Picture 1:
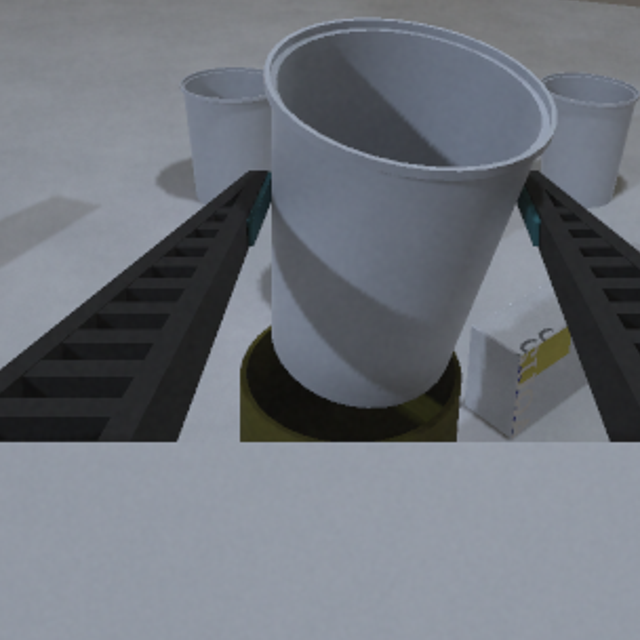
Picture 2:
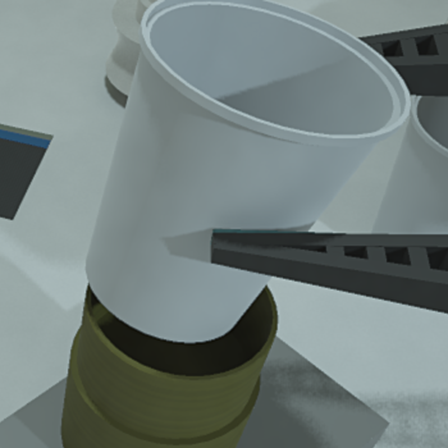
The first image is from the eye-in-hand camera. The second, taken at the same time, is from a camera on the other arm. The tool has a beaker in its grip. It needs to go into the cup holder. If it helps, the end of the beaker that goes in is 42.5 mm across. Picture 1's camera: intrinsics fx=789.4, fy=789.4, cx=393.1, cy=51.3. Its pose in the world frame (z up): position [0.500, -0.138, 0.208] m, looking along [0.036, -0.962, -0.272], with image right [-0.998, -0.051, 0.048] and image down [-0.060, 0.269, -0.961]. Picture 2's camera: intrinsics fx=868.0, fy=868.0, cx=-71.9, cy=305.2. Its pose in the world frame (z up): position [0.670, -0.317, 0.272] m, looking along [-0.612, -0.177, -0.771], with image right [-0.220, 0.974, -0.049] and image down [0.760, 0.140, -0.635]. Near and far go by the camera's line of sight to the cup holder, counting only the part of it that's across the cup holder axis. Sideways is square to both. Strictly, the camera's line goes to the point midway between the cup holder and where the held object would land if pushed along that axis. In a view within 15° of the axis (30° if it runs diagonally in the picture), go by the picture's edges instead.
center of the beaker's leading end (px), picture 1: [362, 330]
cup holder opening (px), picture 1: [351, 365]
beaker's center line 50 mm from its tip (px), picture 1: [397, 155]
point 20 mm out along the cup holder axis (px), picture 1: [354, 289]
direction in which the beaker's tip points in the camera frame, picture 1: [-0.16, 0.88, 0.45]
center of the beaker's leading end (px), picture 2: [162, 282]
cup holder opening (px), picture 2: [180, 303]
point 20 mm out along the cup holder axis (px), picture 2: [194, 252]
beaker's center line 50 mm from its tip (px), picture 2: [240, 125]
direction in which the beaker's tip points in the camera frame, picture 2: [-0.16, 0.69, 0.71]
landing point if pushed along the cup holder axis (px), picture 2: [159, 295]
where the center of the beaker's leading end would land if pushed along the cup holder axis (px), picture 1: [361, 350]
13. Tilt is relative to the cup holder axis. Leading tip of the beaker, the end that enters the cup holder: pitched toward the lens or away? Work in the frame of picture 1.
Away
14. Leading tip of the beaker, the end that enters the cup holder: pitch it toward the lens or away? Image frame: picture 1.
Toward the lens
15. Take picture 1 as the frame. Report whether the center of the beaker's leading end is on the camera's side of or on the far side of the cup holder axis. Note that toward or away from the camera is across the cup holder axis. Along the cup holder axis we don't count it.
far side
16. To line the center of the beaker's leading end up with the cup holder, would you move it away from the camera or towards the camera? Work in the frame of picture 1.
towards
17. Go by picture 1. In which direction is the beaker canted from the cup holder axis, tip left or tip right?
left
